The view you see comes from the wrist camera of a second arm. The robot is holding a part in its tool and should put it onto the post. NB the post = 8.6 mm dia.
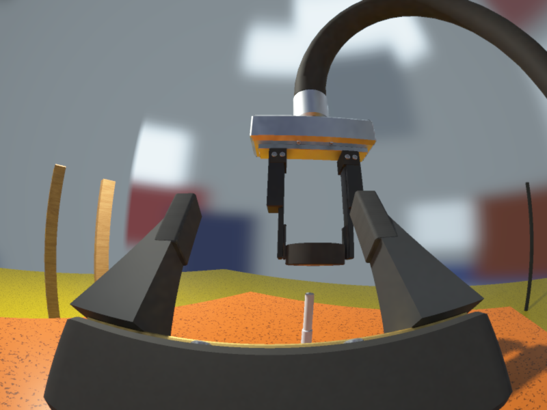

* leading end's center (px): x=315, y=265
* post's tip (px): x=309, y=293
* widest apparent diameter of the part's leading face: 60 px
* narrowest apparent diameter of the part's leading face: 2 px
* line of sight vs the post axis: 77°
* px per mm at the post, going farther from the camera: 0.2
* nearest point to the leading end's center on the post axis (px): x=311, y=265
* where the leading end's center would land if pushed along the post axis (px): x=313, y=292
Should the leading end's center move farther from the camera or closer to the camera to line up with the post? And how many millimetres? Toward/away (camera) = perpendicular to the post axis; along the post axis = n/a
Can't tell exactly from this view: somewhere between 17 mm closer and 1 mm farther. I'd look again from closer, or from another side.
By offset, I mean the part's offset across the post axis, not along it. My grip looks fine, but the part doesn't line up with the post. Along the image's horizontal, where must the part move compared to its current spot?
To the left of it.
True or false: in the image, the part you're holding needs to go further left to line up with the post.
True
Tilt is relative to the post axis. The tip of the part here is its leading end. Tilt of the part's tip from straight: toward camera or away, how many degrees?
Toward, 8°
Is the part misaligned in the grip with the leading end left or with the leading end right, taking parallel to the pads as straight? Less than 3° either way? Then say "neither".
neither
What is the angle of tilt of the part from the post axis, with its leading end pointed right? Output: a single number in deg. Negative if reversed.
2
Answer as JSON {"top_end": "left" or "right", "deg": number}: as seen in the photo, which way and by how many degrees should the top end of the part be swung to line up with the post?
{"top_end": "right", "deg": 2}
